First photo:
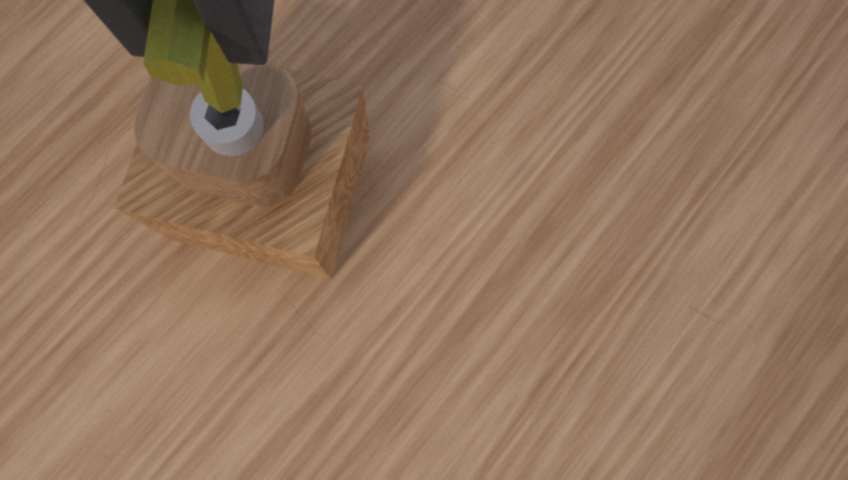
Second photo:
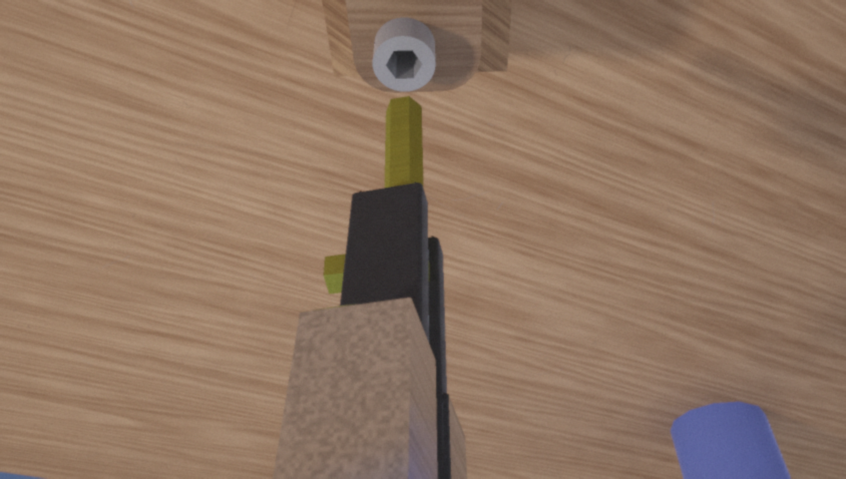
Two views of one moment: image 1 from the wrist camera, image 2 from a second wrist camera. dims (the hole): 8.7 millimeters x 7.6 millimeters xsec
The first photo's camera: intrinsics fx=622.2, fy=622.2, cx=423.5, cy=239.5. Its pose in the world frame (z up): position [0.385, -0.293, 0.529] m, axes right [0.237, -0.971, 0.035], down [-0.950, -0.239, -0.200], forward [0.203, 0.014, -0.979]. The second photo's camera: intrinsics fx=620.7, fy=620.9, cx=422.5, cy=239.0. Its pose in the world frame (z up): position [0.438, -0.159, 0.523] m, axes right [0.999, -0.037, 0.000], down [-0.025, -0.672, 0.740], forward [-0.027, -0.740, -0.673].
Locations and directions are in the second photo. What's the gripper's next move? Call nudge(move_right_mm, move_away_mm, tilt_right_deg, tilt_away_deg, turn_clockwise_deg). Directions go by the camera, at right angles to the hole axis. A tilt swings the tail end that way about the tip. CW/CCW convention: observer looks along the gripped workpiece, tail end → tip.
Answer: nudge(-0.3, -3.7, -2, -9, 10)
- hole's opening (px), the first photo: [222, 112]
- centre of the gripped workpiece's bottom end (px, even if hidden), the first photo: [224, 95]
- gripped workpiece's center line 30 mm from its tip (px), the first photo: [201, 22]
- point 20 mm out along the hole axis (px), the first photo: [194, 72]
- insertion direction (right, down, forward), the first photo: [-0.03, 0.20, 0.98]
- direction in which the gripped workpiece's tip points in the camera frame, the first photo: [-0.19, 0.17, 0.97]
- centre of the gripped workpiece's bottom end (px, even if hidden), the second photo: [403, 107]
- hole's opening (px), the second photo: [404, 64]
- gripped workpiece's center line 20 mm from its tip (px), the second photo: [403, 175]
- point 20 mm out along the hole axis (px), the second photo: [402, 116]
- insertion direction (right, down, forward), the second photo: [0.00, -0.74, 0.67]
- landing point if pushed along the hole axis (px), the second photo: [404, 78]
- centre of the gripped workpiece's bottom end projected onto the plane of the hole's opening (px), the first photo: [238, 116]
